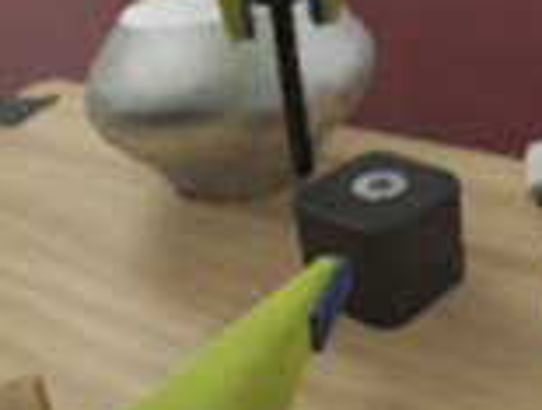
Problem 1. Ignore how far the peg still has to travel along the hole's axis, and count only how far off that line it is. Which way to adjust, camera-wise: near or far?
Near.
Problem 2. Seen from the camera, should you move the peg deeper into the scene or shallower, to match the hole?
Shallower
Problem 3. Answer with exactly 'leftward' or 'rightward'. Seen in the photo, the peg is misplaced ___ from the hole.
leftward
